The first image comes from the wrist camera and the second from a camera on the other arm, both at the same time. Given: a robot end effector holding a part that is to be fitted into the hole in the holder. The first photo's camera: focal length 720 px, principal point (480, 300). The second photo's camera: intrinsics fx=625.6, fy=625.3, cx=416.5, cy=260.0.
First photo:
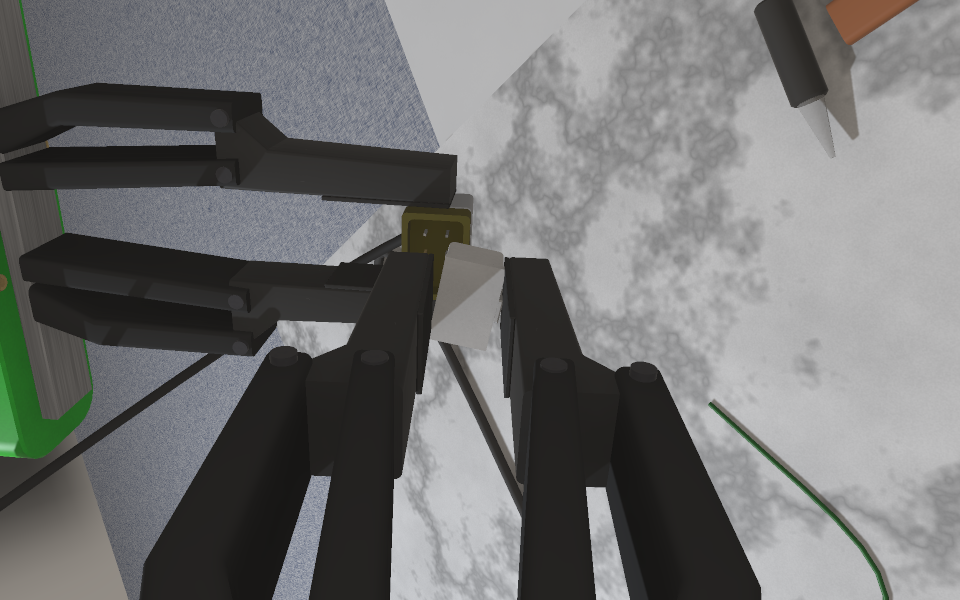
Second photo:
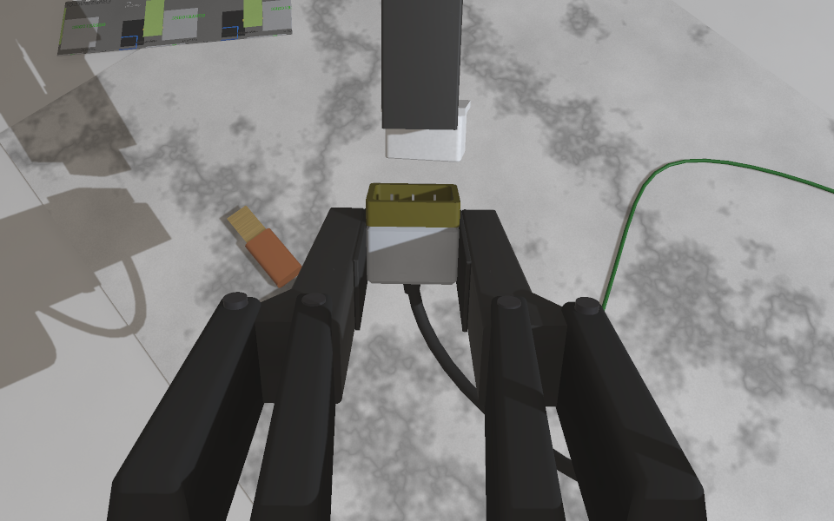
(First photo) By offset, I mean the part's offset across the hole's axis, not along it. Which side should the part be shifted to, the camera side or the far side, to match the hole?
The camera side, 2.0 mm.
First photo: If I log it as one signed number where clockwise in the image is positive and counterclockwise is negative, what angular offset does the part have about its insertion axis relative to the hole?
9.8°
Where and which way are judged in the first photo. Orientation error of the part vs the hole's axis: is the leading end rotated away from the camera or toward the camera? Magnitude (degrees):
0.0 degrees
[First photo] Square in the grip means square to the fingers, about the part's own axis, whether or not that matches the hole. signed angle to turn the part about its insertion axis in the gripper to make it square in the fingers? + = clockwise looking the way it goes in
-9.8°
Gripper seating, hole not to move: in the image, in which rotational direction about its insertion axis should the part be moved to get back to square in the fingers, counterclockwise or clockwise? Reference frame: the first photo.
Counterclockwise
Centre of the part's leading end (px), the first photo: (468, 283)
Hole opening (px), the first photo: (434, 258)
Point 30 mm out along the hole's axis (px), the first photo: (423, 301)
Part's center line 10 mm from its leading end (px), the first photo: (467, 298)
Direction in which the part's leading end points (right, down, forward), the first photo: [0.03, -0.39, 0.92]
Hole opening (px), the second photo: (413, 192)
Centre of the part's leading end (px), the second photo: (425, 154)
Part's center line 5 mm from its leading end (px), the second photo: (426, 137)
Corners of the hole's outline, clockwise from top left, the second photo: (375, 184), (451, 185), (454, 201), (372, 199)
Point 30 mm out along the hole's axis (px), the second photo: (414, 79)
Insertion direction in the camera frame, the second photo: [-0.02, 0.92, 0.38]
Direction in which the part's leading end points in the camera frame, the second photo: [-0.02, 0.92, 0.38]
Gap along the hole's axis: 8.3 mm
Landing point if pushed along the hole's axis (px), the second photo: (425, 183)
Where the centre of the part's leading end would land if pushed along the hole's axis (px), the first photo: (470, 272)
